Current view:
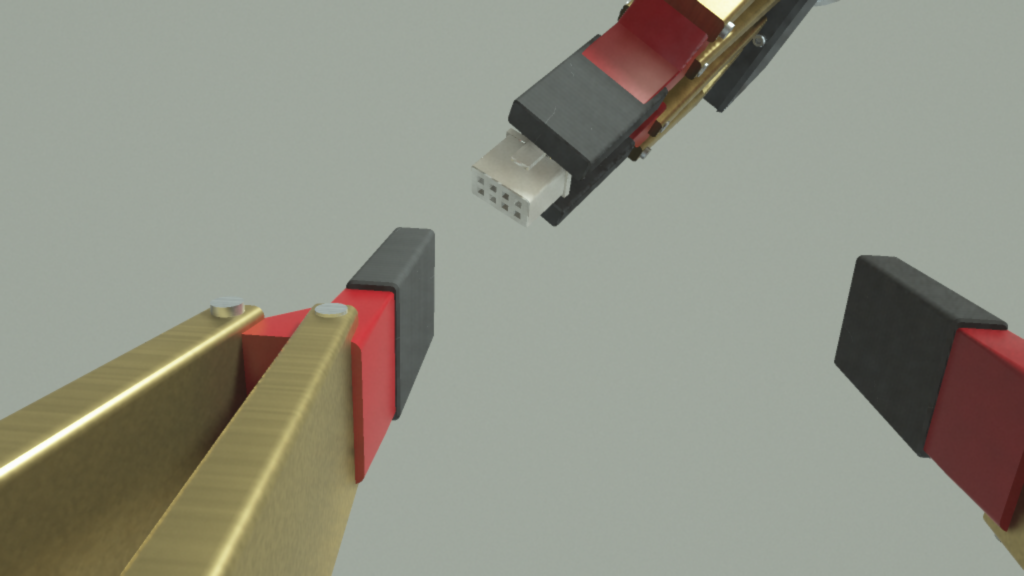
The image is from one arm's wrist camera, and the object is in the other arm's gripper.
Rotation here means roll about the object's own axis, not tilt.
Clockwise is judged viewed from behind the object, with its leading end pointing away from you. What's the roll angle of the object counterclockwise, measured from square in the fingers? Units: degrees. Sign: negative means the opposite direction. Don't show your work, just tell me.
-14
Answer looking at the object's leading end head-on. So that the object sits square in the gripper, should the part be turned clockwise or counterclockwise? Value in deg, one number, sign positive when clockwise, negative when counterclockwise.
14
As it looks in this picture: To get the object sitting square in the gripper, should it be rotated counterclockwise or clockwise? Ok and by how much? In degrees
clockwise, 14°
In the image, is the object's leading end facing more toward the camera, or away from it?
toward
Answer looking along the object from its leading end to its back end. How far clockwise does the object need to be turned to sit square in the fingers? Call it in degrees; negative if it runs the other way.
14
